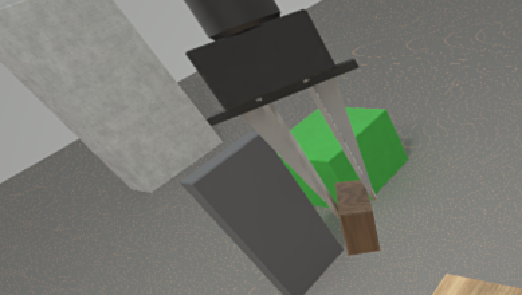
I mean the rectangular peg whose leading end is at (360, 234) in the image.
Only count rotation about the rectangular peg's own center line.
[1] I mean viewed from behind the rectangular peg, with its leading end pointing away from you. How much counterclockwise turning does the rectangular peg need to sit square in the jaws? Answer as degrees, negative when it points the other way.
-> -18
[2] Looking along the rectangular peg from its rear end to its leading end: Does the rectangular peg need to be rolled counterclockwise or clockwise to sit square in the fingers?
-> clockwise
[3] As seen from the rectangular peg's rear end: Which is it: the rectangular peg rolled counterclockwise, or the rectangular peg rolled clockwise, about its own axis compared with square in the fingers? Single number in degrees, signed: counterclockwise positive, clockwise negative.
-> +18
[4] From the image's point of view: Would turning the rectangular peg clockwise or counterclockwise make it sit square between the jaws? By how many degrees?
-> counterclockwise, 18°
